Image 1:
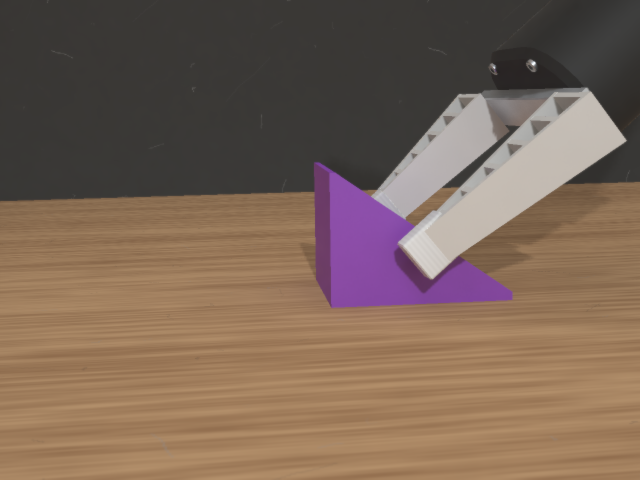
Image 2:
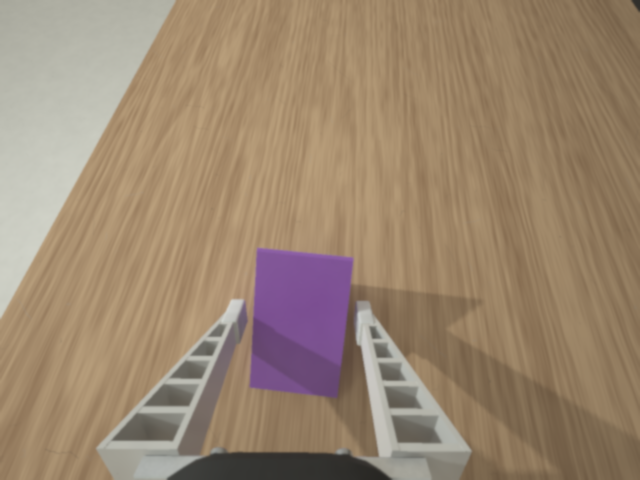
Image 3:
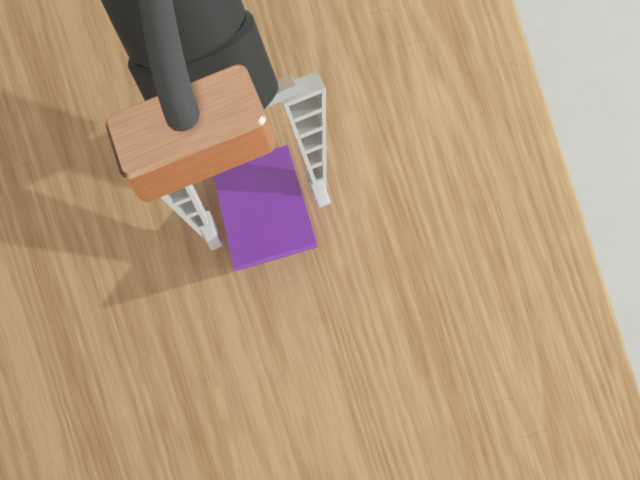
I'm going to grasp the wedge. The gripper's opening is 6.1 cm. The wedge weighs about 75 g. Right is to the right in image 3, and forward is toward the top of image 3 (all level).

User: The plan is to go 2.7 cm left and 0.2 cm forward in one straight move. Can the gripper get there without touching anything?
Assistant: No
